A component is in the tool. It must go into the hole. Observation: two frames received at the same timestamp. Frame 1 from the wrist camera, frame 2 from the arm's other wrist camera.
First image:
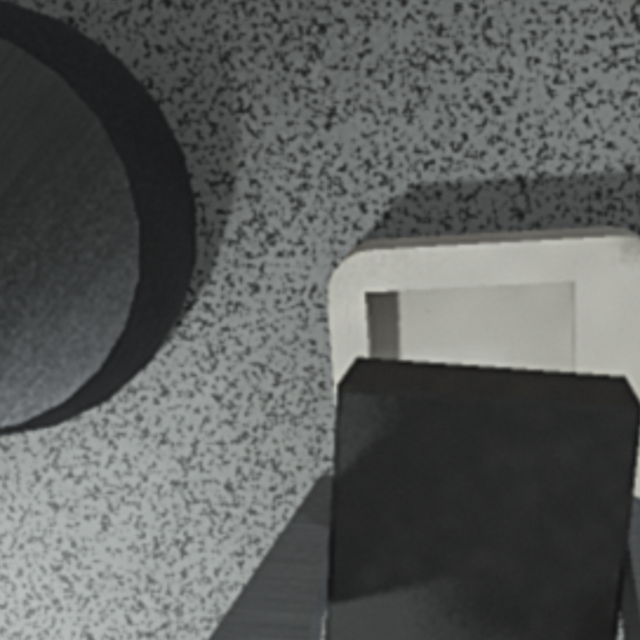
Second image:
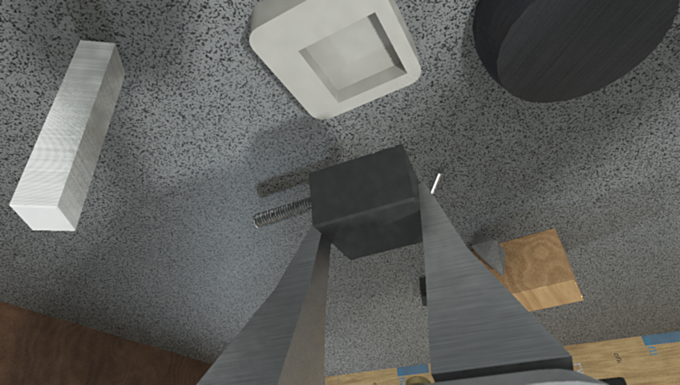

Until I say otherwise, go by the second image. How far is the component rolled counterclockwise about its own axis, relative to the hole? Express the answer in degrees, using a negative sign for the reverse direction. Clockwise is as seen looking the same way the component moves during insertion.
-7
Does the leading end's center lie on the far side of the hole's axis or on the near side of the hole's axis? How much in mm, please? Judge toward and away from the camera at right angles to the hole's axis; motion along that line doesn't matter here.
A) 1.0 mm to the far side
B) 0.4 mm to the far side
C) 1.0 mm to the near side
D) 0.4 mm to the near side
A
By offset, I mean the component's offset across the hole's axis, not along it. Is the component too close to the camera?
No.
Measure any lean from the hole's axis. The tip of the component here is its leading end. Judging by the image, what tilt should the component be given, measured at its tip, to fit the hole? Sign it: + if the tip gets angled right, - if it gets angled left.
3°
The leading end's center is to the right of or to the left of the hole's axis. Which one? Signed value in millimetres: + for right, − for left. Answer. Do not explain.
+0.3
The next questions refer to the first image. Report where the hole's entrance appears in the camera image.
(473,389)
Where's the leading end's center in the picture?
(479,493)
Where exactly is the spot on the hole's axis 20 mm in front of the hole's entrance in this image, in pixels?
(474,414)
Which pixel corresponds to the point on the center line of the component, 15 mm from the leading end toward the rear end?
(478,523)
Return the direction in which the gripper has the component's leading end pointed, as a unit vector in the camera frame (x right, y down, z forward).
[0.09, -0.25, 0.97]
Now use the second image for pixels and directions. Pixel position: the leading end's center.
(369,181)
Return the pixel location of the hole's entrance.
(354,62)
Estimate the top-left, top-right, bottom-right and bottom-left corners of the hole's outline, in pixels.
(298,51), (375,12), (407,73), (338,103)
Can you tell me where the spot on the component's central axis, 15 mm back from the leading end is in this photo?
(374,213)
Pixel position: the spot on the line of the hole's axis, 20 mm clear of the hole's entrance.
(358,91)
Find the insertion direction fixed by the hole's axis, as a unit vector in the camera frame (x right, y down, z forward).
[-0.06, -0.84, 0.54]
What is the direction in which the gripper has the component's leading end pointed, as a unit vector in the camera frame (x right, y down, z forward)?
[-0.11, -0.85, 0.52]
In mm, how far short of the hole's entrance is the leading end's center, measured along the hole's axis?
70.2 mm
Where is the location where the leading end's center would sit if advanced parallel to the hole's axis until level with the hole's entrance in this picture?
(355,64)
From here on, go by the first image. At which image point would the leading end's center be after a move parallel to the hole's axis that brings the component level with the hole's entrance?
(473,384)
